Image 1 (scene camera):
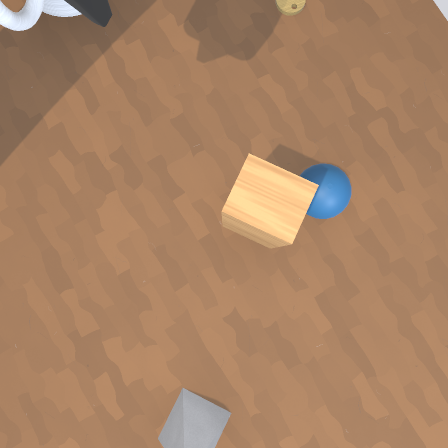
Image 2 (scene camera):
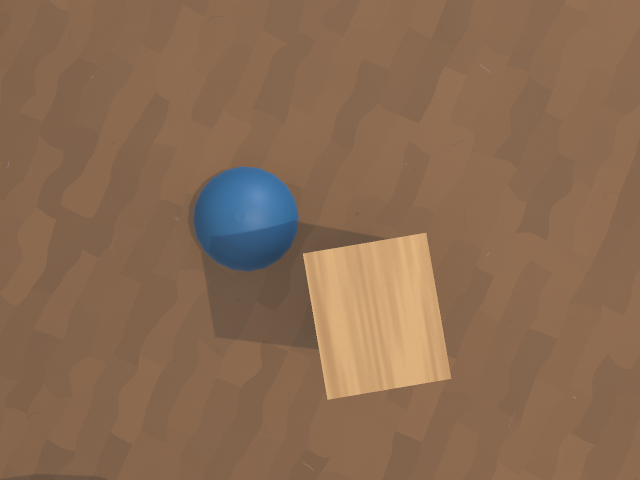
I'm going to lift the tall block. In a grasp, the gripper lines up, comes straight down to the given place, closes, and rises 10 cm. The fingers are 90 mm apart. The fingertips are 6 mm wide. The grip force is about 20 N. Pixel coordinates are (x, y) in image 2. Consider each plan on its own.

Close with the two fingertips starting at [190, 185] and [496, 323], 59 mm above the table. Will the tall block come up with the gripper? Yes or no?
No

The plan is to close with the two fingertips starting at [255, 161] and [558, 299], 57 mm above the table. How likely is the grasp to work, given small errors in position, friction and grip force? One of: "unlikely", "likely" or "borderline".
unlikely

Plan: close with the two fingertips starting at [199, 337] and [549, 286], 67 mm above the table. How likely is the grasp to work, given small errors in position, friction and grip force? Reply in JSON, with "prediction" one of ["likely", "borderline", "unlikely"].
{"prediction": "likely"}

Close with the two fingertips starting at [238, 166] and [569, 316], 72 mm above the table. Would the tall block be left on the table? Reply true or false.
true

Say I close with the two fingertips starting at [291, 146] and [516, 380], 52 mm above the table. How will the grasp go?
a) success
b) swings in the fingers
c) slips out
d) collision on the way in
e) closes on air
c

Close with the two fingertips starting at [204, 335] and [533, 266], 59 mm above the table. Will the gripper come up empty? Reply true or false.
false

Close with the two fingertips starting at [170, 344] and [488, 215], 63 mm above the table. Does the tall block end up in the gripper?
Yes

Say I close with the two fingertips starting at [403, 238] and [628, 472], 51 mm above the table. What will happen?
A finger hits the tall block on the way in.
